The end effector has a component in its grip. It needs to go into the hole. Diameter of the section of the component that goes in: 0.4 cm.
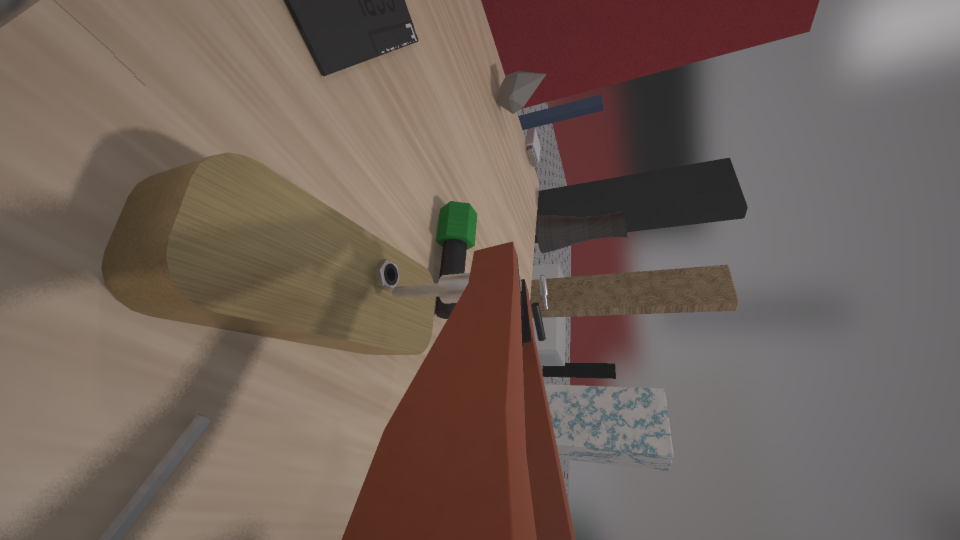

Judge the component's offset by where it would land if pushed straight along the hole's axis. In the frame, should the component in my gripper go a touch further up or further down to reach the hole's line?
up
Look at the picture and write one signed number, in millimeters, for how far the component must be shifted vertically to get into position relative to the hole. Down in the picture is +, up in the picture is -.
-6 mm
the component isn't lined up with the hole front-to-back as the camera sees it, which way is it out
forward, toward the camera
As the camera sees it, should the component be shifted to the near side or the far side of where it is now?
the far side
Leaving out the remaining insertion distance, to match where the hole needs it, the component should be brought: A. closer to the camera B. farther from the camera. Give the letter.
B
